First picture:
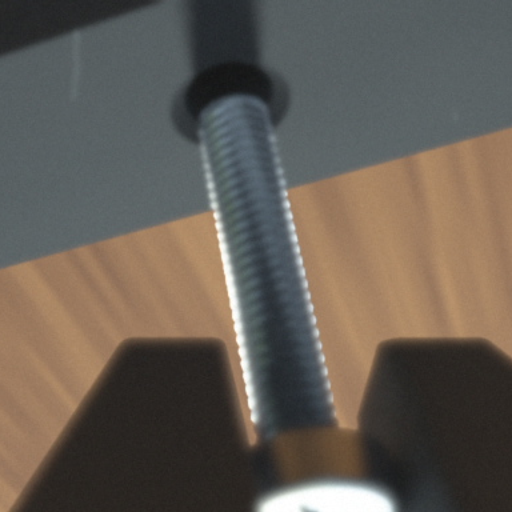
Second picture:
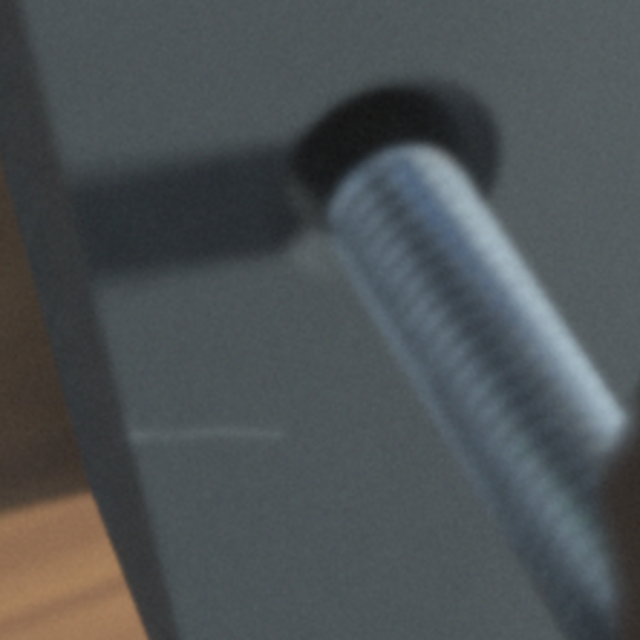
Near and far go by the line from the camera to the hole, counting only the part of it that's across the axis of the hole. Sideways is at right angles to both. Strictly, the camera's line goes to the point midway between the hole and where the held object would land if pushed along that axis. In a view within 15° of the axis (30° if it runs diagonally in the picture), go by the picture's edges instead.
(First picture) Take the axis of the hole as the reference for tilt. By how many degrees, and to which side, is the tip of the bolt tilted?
2.2° to the left

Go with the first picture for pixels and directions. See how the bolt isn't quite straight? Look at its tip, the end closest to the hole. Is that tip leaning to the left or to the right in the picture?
Left

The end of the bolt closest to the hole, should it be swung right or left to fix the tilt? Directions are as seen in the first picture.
It should be swung right.
